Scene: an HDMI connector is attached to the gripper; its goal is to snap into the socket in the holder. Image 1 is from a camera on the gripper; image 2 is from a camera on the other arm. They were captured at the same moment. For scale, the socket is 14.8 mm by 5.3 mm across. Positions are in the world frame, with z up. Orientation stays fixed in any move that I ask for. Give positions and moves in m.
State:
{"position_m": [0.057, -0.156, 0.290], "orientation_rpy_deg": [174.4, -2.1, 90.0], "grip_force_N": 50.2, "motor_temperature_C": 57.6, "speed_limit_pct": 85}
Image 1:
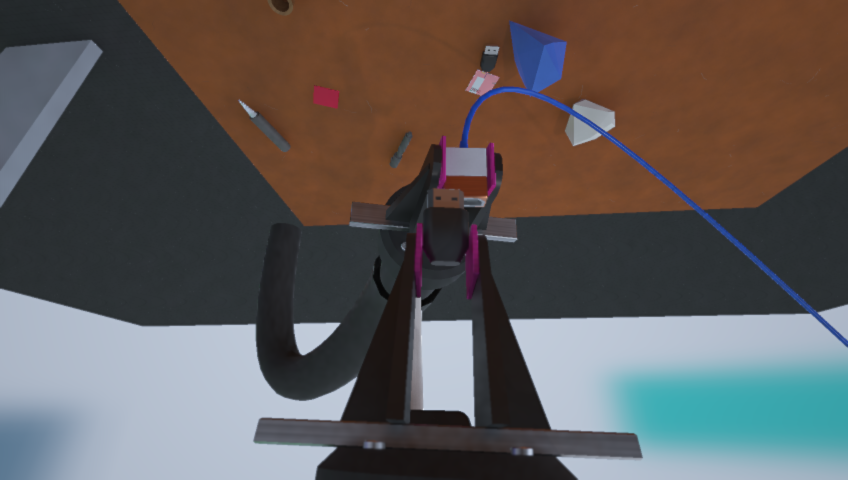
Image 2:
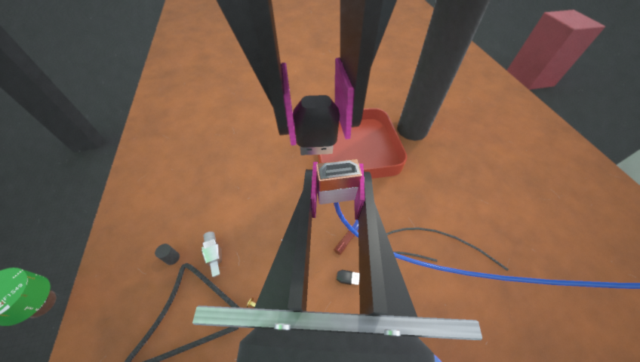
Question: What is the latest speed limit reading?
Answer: 85%
